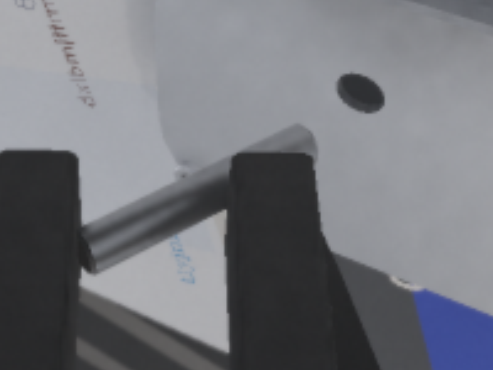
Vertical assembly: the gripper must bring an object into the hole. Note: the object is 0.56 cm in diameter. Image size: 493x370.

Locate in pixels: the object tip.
(307, 142)
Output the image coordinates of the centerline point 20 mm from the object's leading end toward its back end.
(171, 209)
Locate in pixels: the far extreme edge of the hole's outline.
(351, 108)
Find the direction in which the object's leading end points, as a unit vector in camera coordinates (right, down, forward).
[0.85, -0.33, 0.40]
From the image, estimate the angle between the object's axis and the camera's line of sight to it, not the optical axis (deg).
63.1 deg
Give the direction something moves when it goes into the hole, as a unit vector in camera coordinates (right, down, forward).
[0.48, -0.57, 0.66]
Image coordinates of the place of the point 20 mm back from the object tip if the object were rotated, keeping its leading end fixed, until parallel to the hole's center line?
(238, 261)
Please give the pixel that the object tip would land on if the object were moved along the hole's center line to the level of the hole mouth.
(345, 76)
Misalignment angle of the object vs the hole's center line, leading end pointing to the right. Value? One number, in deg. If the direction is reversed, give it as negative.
29.1
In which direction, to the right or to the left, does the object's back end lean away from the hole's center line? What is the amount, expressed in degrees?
left, 29.1 deg
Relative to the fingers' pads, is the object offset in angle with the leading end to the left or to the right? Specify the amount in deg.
right, 58.0 deg
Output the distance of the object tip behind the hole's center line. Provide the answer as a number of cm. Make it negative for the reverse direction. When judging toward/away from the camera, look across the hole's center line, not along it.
-0.1
